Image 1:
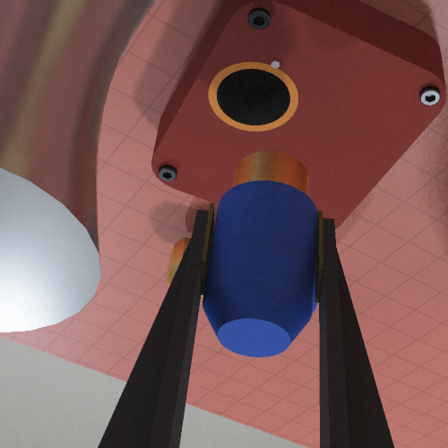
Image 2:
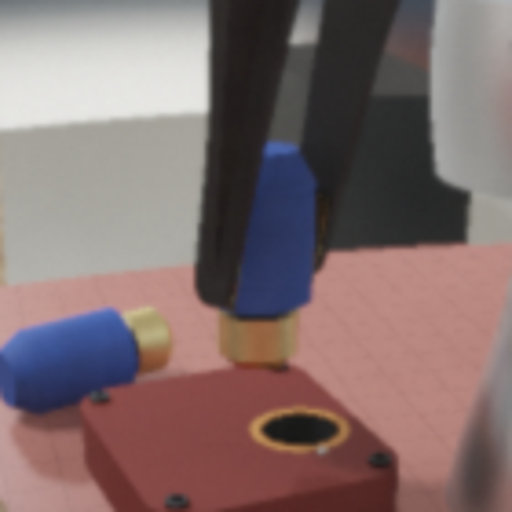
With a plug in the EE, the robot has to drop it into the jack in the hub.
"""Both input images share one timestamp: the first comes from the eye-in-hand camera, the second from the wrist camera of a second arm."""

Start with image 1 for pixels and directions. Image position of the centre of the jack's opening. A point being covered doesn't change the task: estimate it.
[253, 97]

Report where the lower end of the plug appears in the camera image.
[273, 168]

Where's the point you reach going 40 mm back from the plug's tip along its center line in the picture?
[256, 311]

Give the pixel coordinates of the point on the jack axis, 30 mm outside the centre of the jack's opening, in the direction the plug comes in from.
[245, 188]

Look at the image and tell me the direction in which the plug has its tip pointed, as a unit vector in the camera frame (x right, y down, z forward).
[0.07, -0.78, 0.63]

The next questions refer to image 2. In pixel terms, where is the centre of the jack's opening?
[300, 429]

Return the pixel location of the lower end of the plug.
[258, 360]

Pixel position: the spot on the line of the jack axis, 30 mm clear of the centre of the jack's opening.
[302, 302]

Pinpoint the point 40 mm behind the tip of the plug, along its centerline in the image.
[260, 178]

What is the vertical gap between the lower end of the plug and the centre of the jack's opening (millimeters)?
16.3 mm

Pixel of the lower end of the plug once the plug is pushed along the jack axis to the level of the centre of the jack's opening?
[258, 428]

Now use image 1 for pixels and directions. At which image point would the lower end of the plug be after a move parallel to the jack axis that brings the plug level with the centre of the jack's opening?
[276, 121]

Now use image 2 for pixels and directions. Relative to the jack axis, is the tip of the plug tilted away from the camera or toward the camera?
toward

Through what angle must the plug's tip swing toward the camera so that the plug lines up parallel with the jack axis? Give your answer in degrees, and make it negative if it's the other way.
-3

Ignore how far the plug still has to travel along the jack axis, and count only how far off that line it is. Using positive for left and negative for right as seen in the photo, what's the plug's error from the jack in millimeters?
+9.2 mm

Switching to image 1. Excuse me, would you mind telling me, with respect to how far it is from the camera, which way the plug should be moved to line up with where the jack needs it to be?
Nearer the camera

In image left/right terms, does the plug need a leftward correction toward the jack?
Yes
